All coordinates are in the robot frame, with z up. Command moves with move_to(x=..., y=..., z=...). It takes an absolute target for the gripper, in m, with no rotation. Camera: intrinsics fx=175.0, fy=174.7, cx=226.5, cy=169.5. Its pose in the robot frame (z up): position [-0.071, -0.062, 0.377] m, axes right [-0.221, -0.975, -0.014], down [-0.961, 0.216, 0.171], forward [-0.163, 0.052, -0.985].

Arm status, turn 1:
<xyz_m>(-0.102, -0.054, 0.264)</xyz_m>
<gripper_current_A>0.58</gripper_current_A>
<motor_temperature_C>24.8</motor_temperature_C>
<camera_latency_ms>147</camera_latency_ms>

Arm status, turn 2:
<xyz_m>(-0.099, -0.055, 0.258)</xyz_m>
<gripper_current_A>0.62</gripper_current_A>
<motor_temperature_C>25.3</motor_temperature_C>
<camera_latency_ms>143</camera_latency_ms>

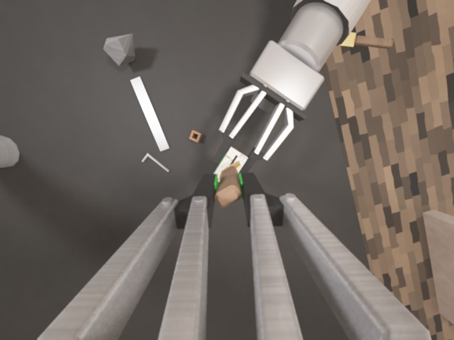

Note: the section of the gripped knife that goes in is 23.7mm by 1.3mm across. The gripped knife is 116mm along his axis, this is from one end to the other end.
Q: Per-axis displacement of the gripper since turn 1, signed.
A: (0.003, -0.001, -0.006)
